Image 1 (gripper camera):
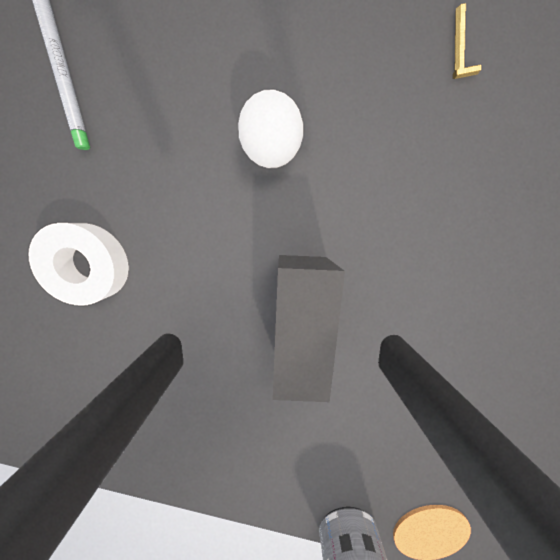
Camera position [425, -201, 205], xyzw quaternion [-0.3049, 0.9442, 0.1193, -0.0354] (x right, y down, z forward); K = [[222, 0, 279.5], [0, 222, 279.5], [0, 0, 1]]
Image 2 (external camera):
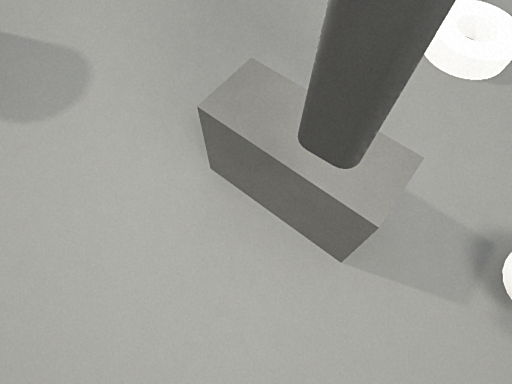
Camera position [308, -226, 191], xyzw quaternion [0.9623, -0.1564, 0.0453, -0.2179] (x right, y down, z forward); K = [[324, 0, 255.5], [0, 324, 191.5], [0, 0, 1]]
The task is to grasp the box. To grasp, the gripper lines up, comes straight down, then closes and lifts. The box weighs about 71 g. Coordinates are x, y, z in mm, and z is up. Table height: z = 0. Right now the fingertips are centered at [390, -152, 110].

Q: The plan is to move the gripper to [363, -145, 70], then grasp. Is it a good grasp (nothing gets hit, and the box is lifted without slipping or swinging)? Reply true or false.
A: false

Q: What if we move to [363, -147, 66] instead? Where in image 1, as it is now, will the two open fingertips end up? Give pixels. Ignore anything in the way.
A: [241, 341] and [377, 341]
